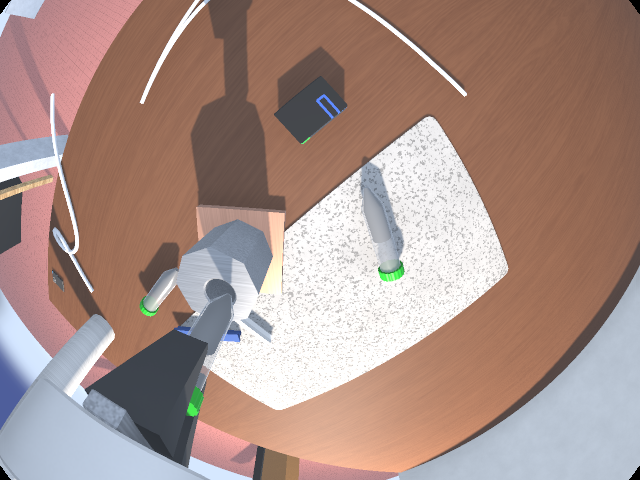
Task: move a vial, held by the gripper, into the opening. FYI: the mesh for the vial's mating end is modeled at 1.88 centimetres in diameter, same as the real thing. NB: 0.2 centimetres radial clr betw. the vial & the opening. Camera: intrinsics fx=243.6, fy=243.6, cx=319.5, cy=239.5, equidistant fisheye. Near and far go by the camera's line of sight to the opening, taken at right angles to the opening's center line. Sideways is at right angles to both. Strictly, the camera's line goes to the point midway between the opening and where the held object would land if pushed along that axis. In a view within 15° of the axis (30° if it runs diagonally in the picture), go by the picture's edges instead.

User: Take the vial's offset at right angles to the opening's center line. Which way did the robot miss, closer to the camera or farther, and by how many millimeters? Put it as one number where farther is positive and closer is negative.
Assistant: -7 mm
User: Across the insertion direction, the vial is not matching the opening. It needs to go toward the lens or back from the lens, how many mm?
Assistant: Back from the lens, 7 mm.
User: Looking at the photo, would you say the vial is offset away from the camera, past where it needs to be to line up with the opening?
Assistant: No
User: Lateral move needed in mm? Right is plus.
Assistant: -6 mm
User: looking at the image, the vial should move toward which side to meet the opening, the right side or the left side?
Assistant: the left side
